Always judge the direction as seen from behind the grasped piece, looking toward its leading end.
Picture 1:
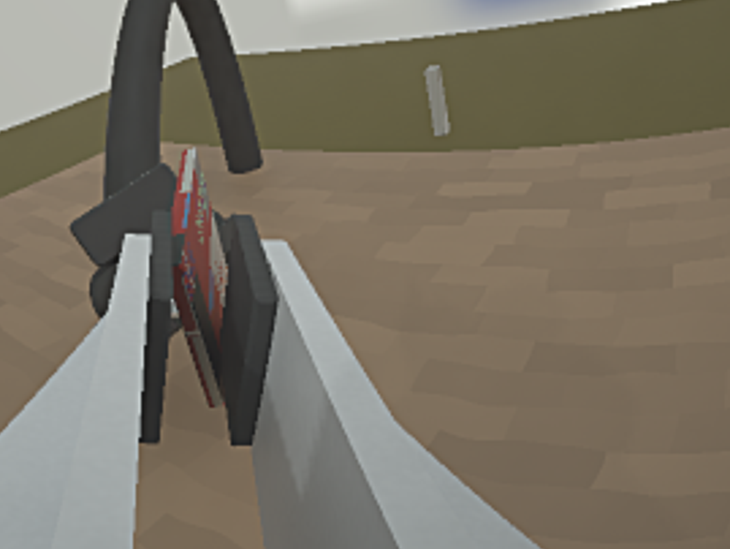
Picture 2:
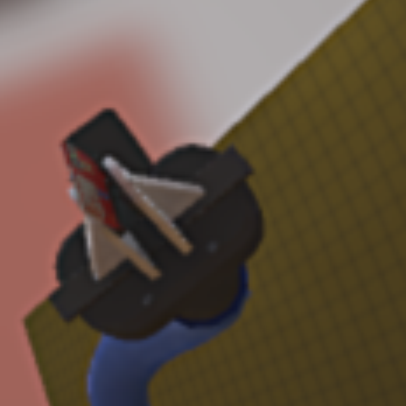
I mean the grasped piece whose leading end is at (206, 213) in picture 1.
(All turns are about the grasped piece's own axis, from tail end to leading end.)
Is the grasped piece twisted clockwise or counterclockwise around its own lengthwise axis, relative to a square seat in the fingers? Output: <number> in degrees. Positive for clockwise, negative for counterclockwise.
-18
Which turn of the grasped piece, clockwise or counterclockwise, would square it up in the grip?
Clockwise
